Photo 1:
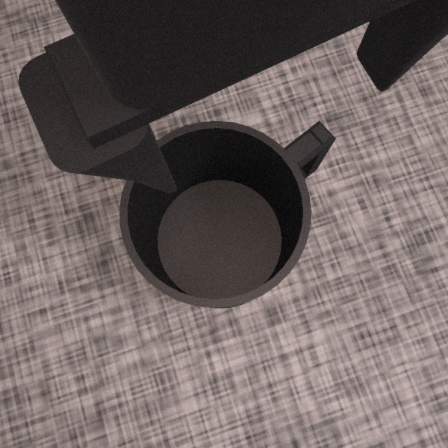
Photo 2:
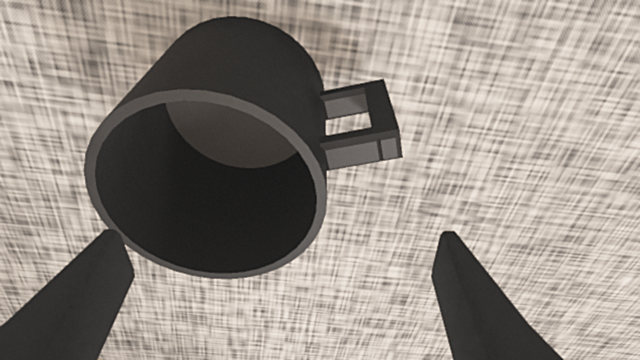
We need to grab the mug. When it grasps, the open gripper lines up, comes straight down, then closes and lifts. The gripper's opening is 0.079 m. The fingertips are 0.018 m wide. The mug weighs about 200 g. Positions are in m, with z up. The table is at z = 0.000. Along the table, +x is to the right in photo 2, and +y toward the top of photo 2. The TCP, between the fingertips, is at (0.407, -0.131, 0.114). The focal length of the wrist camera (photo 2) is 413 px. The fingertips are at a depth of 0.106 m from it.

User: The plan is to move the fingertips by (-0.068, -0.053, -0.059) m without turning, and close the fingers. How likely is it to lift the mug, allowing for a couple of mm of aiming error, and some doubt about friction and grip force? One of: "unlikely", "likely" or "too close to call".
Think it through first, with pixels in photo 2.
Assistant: Open fingertips: (58, 240) and (234, 240)
Their height above the table: 0.056 m
Way in: a finger hits the mug at (231, 278).
Answer: unlikely

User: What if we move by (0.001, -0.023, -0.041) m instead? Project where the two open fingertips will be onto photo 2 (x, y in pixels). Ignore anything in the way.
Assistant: (189, 215) and (402, 216)

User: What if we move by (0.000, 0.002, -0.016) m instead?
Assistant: (147, 208) and (424, 209)
